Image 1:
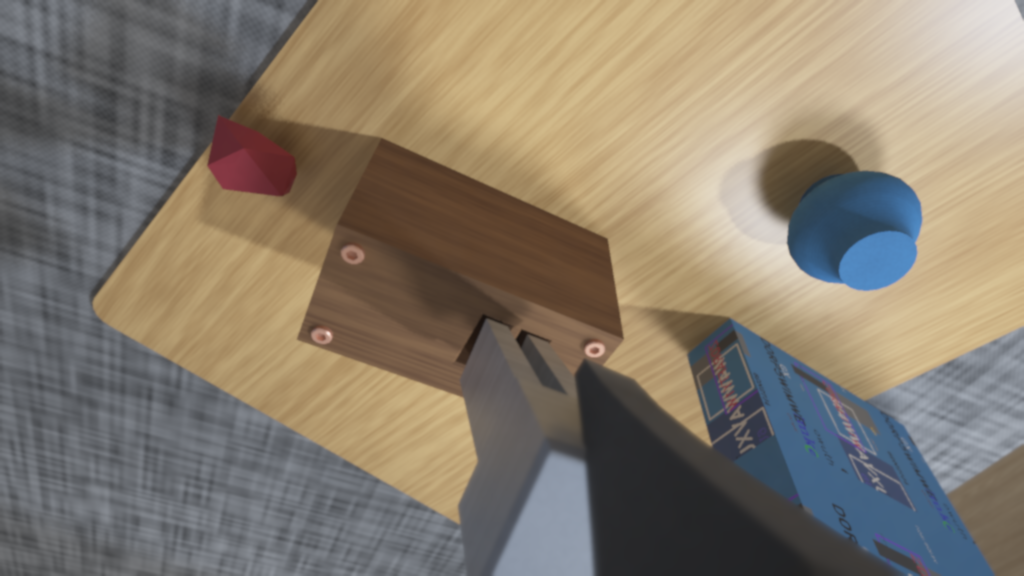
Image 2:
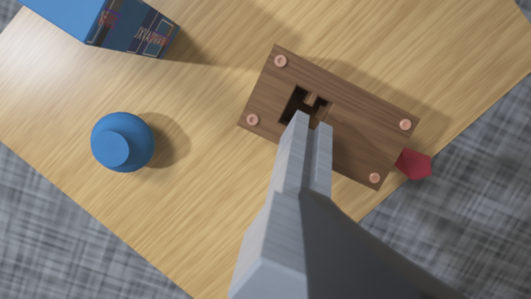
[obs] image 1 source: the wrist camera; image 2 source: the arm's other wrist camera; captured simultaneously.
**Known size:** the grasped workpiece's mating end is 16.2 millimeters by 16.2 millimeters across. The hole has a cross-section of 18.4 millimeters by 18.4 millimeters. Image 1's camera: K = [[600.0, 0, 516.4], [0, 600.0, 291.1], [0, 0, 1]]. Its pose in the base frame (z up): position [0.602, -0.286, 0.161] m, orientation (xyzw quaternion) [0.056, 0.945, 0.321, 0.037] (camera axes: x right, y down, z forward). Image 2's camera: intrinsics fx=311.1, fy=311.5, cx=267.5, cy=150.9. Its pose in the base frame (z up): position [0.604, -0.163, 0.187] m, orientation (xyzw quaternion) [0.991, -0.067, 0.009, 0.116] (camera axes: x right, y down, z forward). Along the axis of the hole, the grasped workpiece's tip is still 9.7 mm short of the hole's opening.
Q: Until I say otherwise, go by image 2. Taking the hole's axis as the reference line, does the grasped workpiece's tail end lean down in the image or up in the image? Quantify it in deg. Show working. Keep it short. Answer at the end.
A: Tip at (305, 131)
50 mm back along its center line: (293, 224)
If it were straight, that would be at (334, 162)
The difference has a component of 69.5 px down in the image
At about 3.31 px/mm, that's 69.5 / 3.31 = 21.0 mm
Its tail end leans asin(21.0 / 50) = 25° that way, so its tip points up in the image
Answer: down, 25°

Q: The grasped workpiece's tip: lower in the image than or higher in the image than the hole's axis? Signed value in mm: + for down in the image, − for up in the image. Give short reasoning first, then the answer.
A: Tip at (305, 131), hole at (305, 113)
Gap along the axis ≈ 9.7 mm
Pushed straight in, it lands at (302, 127)
Its miss has a component of 14.8 px down in the image
Scale that way ≈ 2.2 px/mm
Offset = 14.8 / 2.2 = 6.7 mm
Answer: 6.7

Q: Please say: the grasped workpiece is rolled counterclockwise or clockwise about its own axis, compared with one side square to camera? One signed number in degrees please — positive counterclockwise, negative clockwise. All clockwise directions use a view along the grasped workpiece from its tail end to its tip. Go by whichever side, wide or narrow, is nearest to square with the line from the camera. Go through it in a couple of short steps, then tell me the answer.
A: Across its tip, its midline runs from (290, 123) to (321, 138)
Square to the camera, that would run from (288, 129) to (323, 133)
So it's rolled about 22° clockwise
Answer: -22

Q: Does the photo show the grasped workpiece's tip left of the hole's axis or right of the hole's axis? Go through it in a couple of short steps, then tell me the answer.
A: Tip at (305, 131), hole at (305, 113)
Gap along the axis ≈ 9.7 mm
Pushed straight in, it lands at (302, 127)
Its miss has a component of 2.9 px left
Scale that way ≈ 2.2 px/mm
Offset = 2.9 / 2.2 = 1.3 mm
Answer: left

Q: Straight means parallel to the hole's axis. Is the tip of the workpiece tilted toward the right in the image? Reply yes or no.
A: yes

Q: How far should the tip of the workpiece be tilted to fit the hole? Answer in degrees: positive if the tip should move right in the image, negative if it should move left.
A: -12°

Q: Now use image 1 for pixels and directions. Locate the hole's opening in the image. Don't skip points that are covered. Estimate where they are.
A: (500, 352)

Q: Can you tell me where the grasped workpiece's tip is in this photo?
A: (503, 359)

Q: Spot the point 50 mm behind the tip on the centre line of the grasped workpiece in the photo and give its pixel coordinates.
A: (550, 460)

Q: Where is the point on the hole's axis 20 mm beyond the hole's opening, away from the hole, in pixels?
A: (496, 411)

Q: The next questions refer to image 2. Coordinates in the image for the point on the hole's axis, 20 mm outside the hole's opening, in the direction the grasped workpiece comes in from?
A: (313, 118)

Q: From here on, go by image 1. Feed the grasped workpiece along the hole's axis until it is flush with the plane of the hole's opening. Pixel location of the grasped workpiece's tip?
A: (505, 333)
